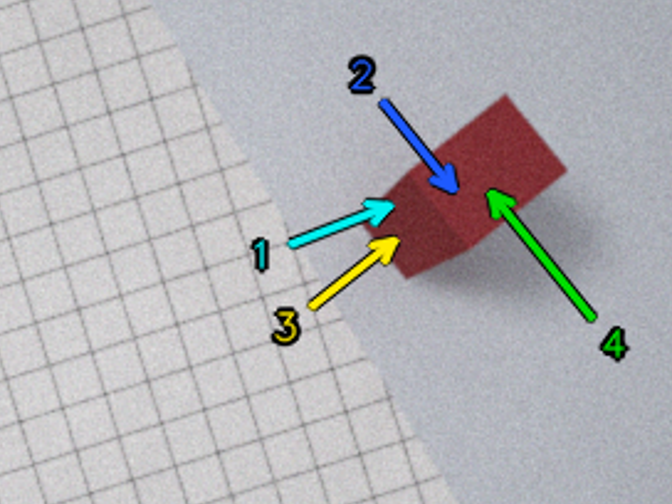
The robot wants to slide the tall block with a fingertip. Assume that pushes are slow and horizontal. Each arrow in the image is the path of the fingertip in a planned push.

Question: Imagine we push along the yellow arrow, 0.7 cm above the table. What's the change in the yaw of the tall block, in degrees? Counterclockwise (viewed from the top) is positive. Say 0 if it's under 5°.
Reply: 0
